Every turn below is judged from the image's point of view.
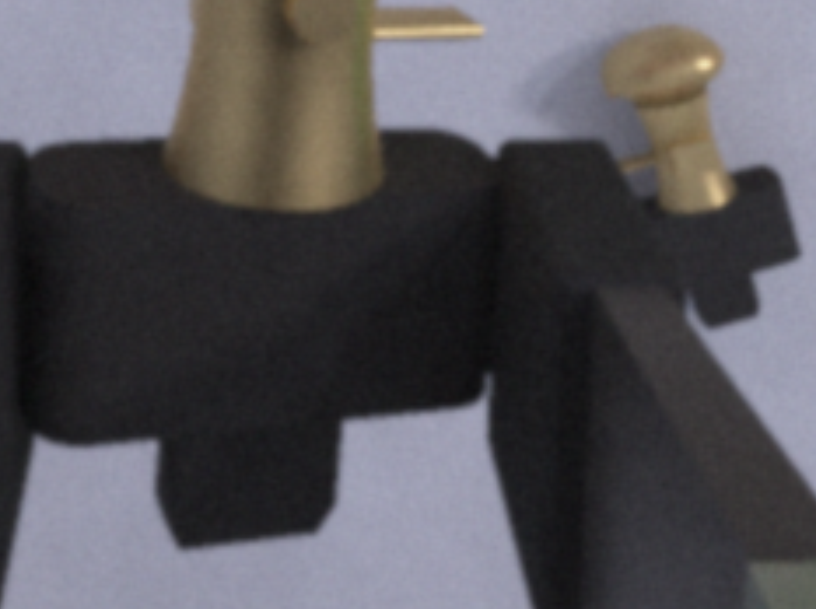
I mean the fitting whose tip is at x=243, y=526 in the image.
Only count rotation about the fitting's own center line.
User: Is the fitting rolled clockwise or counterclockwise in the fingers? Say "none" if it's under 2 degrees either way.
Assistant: Counterclockwise
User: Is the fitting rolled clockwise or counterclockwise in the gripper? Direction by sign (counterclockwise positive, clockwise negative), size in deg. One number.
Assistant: 16
